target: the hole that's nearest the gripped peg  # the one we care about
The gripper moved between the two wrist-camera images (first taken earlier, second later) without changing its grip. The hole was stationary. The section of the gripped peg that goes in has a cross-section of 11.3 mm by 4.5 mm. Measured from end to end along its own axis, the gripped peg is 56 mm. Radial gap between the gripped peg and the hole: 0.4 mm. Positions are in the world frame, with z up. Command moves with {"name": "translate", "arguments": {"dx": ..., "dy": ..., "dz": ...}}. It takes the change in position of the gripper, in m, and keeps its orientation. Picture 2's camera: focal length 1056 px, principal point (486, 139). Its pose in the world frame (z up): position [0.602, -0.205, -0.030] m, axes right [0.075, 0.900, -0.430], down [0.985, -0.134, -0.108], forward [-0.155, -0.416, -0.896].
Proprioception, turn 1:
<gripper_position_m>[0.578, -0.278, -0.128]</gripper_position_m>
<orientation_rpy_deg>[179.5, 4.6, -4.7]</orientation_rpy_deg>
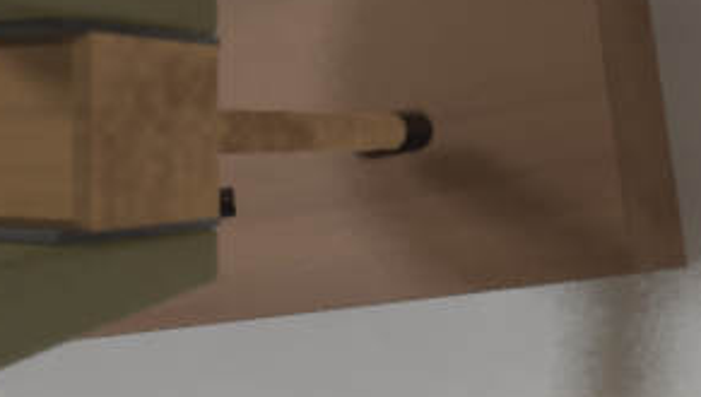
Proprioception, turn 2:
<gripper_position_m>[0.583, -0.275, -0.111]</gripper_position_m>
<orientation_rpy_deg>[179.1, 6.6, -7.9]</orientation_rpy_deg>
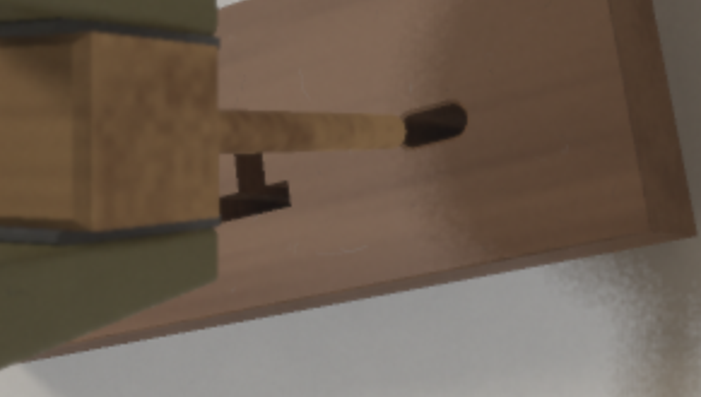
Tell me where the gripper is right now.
[0.583, -0.275, -0.111]
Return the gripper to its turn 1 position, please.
{"name": "translate", "arguments": {"dx": -0.005, "dy": -0.003, "dz": -0.017}}
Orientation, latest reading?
[179.1, 6.6, -7.9]
